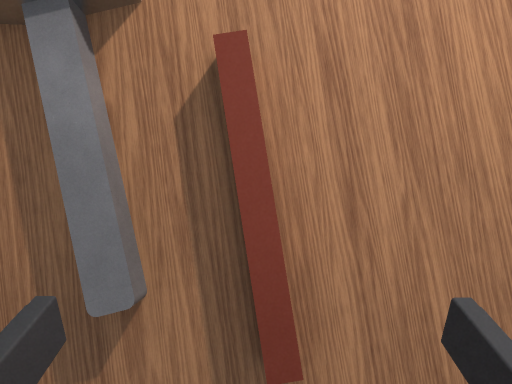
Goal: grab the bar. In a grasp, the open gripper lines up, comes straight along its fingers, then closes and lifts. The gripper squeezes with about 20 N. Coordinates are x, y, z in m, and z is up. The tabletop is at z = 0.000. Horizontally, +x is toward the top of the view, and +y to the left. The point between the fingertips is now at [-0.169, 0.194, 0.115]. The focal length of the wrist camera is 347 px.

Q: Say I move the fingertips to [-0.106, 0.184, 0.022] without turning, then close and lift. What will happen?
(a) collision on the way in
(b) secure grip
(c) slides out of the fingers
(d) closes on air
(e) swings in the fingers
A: b

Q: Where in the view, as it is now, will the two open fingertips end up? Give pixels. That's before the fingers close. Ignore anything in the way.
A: [176, 155] and [369, 156]
